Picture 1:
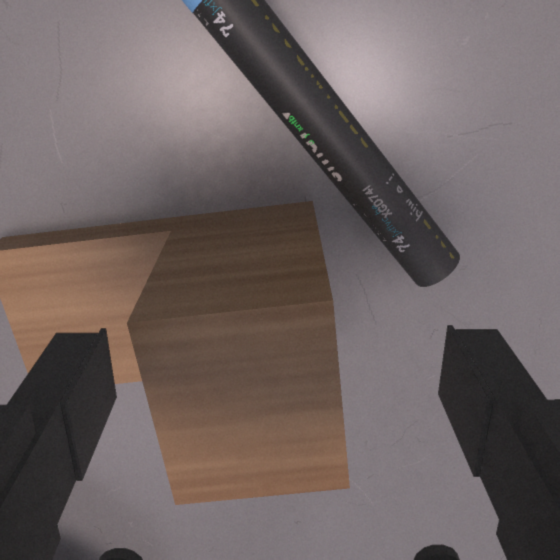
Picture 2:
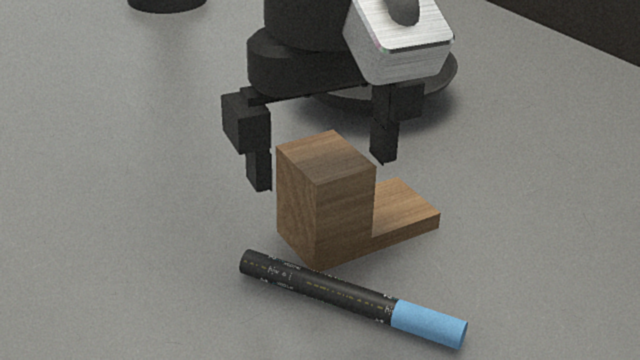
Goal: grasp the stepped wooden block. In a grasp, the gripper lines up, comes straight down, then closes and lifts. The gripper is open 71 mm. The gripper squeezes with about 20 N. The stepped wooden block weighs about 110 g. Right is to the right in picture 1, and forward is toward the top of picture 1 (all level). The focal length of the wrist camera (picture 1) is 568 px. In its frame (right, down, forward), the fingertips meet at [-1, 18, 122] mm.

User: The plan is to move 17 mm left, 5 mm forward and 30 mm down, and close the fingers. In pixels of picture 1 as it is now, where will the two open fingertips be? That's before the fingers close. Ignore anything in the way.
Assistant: [75, 282] and [349, 280]

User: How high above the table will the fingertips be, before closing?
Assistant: 35 mm

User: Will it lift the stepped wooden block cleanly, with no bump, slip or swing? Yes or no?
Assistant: Yes

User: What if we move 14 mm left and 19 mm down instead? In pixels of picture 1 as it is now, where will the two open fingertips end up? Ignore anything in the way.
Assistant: [73, 320] and [363, 317]
